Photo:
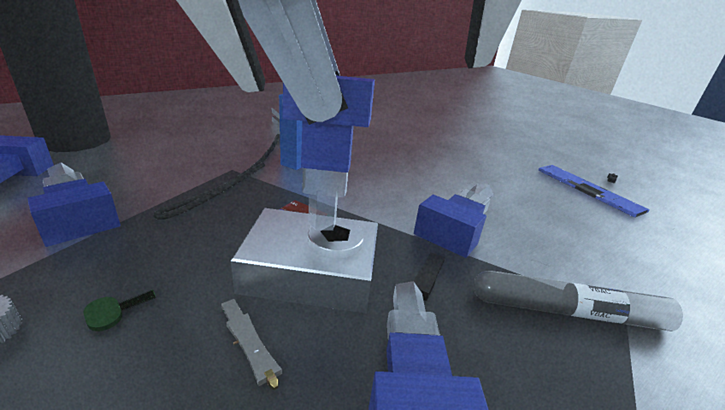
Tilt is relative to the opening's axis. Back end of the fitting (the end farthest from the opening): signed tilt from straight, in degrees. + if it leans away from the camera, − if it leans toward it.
9°

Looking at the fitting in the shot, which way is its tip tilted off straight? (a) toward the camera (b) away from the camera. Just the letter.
a

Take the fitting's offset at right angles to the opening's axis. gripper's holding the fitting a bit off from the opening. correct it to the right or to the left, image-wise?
to the right
